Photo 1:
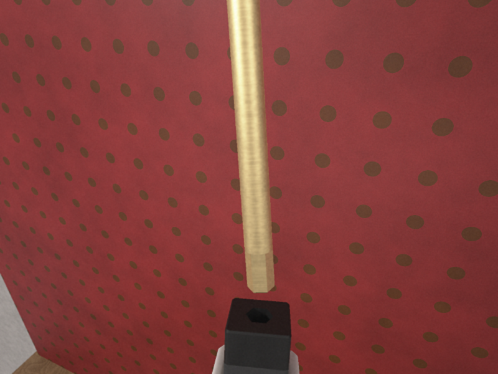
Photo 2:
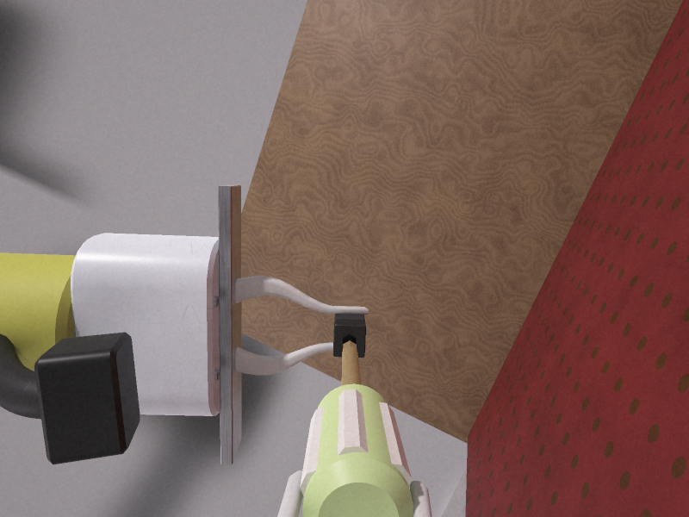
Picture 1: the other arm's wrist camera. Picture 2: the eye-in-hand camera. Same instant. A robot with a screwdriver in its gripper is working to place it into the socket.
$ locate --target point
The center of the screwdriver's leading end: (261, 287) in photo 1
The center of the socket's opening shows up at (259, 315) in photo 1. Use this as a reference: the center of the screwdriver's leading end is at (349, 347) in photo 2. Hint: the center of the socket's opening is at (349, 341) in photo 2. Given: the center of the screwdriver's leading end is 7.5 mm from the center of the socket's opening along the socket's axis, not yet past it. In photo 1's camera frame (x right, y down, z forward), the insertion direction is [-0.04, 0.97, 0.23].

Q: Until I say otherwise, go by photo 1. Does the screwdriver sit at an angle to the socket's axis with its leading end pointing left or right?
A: Right

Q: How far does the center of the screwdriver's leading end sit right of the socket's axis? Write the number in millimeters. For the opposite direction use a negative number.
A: 0

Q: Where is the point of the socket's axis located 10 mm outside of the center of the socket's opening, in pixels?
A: (261, 278)

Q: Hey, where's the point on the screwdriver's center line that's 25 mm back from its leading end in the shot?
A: (254, 186)

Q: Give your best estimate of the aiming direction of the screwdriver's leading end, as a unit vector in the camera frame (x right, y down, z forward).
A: [0.06, 0.97, 0.22]

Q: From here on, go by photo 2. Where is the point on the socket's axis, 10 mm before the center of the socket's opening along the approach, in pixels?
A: (349, 349)

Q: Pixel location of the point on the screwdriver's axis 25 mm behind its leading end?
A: (350, 365)

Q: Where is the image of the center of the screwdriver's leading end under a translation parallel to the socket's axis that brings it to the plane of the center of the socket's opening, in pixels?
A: (349, 341)

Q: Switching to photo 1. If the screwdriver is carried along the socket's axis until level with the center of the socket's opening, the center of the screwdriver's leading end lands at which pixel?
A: (259, 315)
